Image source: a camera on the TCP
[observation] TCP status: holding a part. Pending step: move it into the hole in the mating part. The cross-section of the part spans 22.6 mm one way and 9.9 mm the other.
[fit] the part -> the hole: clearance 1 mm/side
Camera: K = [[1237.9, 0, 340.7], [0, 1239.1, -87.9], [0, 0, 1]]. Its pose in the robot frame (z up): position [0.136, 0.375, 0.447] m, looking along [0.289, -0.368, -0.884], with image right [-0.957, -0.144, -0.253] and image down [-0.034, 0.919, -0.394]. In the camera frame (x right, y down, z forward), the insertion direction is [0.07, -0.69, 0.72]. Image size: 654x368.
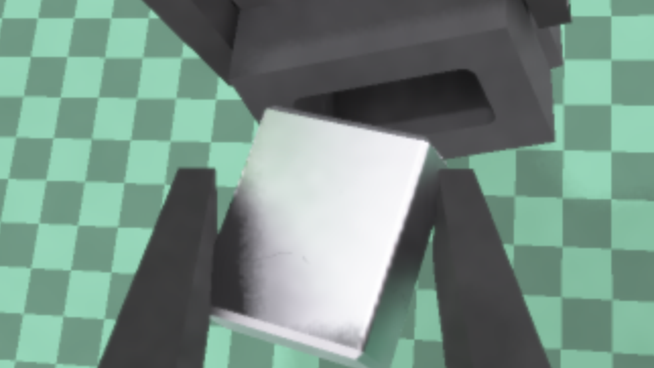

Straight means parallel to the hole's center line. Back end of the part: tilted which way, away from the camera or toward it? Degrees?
Away from the camera, 19°
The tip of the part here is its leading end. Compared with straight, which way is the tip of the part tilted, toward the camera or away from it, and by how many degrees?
Toward the camera, 19°
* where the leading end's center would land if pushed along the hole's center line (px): (361, 95)
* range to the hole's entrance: 16.2 cm
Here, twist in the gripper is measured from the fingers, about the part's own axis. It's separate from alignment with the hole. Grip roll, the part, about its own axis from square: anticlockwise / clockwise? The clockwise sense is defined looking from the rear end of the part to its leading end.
anticlockwise
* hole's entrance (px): (394, 111)
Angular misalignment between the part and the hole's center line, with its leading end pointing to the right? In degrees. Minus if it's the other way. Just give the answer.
15
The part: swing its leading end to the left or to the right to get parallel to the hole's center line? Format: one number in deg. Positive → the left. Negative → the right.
15
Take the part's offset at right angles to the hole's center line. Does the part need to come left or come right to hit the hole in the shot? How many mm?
Right, 4 mm
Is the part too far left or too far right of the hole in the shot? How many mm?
Left, 4 mm
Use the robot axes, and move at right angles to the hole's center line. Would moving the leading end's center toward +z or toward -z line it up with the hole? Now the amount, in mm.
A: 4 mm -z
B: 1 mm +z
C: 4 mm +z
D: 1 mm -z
A
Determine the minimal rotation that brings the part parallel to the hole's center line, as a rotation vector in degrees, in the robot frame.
[15, -5, 18]
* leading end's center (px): (358, 133)
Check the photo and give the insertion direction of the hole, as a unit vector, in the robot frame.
[0.16, -0.91, -0.38]
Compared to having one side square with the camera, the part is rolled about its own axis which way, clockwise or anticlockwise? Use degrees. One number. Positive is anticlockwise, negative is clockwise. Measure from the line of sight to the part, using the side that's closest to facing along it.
26
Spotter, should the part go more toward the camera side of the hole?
No
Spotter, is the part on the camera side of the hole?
Yes
